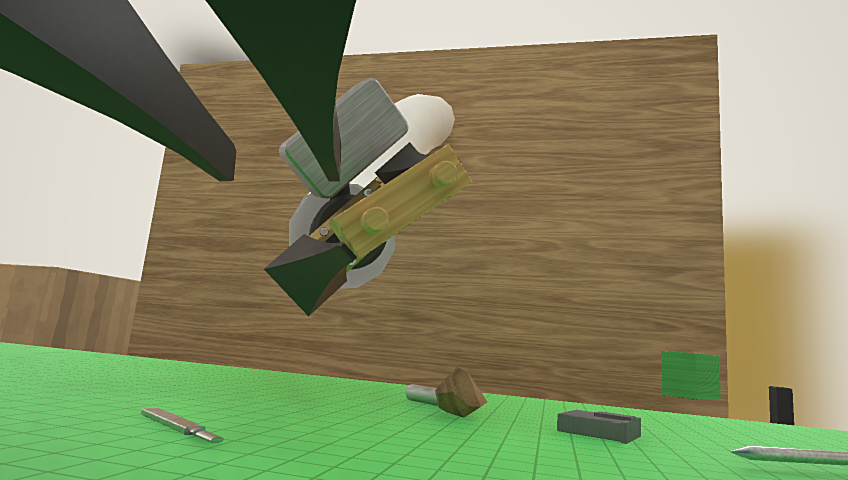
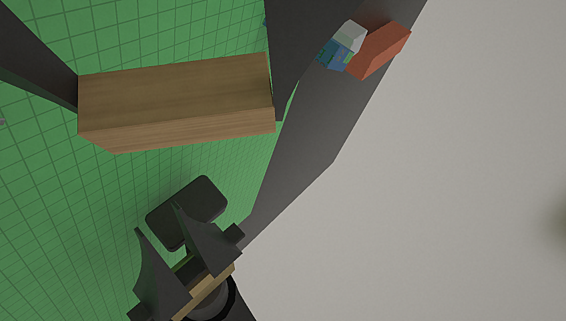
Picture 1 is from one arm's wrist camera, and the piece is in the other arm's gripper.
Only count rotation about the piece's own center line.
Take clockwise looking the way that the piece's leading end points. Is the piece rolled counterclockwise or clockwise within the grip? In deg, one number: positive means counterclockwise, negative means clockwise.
+8
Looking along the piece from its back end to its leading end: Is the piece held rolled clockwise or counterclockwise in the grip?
Counterclockwise
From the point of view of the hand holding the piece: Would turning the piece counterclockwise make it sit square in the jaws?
No
